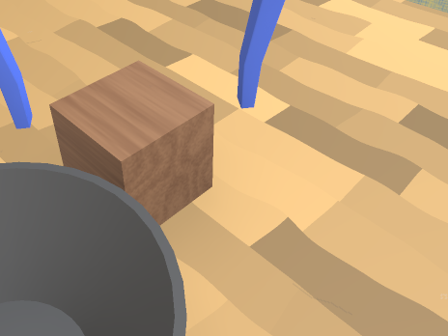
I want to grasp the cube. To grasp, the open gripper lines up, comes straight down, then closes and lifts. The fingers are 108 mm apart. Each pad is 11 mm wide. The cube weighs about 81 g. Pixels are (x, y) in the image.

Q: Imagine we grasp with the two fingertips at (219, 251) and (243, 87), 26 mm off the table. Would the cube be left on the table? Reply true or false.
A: true
